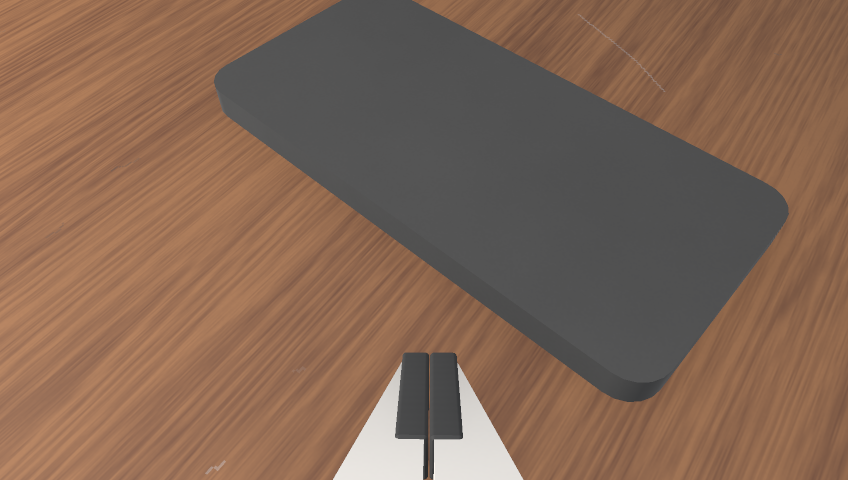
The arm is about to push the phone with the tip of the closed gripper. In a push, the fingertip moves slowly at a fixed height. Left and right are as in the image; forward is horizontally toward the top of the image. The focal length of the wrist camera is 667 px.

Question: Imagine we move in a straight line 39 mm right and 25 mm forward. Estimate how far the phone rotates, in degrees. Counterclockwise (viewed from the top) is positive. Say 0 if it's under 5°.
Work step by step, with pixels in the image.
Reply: The push goes from [429, 370] to [592, 275].
In the image, it goes mostly right.
The center of mass is at [474, 146].
The push's line passes below the center of mass.
Pushing right, below the center of mass, turns it counterclockwise.
Answer: 15
